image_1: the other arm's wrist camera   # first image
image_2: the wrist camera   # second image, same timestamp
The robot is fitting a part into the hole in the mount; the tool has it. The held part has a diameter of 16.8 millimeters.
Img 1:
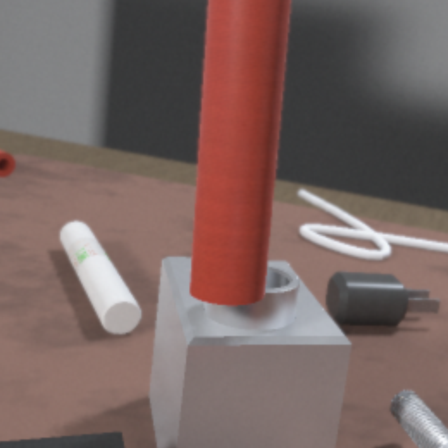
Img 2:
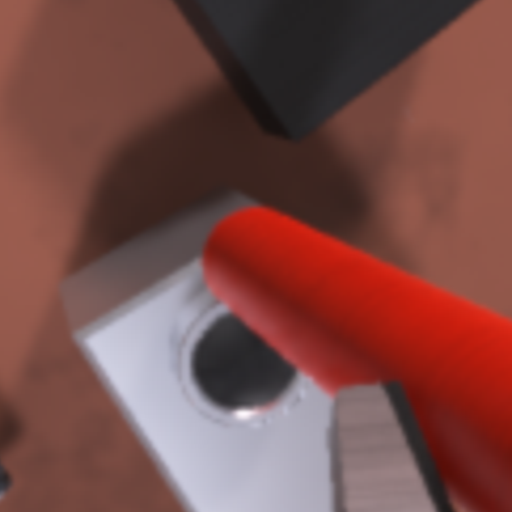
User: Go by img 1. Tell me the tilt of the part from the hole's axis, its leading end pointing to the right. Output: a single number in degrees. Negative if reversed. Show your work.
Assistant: Leading end at [227, 292]
50 mm back along its center line: [244, 71]
If it were straight, that would be at [253, 72]
The difference has a component of 9.2 px to the left
At about 4.81 px/mm, that's 9.2 / 4.81 = 1.9 mm
Its tail end leans asin(1.9 / 50) = 2° that way, so its leading end points to the right
Final answer: +2
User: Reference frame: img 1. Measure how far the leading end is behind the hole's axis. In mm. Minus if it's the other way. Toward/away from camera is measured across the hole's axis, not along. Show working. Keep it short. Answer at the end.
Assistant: Img 1: leading end at [227, 292], hole at [254, 275]
Img 2: leading end at [253, 259], hole at [247, 361]
Let g be the gap along the axis, d the offset away from img 1's camera, and s the offset to the right in img 1
s ≈ -5.8 mm
In img 1 it looks -4.6 mm out along the axis: 0.95 g + 0.31 d + 0.01 s = -4.6
In img 2 it looks -12.4 mm out along the axis: 0.33 g + 0.89 d - 0.32 s = -12.4
Solving: g = 0.5 mm, d = -16.2 mm
Final answer: -16.2
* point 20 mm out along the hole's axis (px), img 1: [264, 198]
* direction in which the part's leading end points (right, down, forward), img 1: [-0.12, 0.97, 0.21]
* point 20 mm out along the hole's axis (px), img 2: [275, 394]
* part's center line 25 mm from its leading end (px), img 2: [297, 288]
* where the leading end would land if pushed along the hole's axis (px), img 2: [252, 258]
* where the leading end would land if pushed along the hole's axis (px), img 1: [227, 294]
